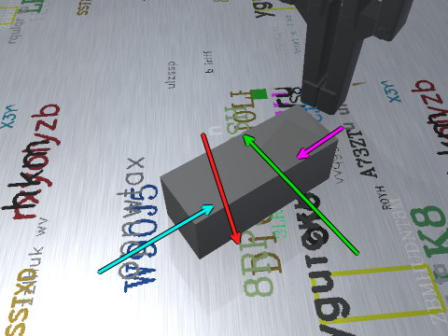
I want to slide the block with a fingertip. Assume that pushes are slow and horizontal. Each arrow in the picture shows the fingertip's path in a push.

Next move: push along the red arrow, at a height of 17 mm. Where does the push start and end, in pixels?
From (203, 134) to (237, 242)

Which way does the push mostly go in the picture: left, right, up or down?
down

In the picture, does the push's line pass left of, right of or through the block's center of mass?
Left of it

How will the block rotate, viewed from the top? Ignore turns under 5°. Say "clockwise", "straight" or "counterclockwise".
counterclockwise
